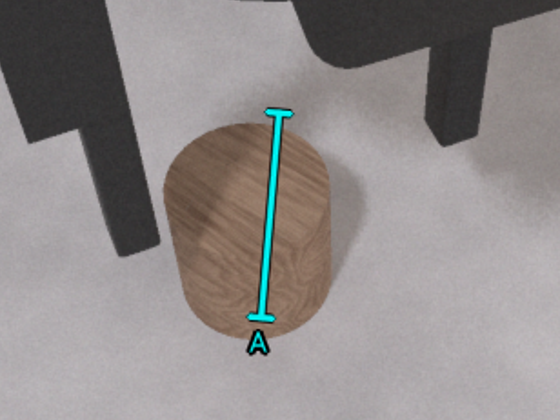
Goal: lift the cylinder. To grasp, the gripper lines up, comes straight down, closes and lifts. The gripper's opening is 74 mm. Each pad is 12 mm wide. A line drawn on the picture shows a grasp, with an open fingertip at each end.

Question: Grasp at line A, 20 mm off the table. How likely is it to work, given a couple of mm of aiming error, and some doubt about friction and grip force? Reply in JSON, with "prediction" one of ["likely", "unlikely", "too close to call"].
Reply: {"prediction": "likely"}
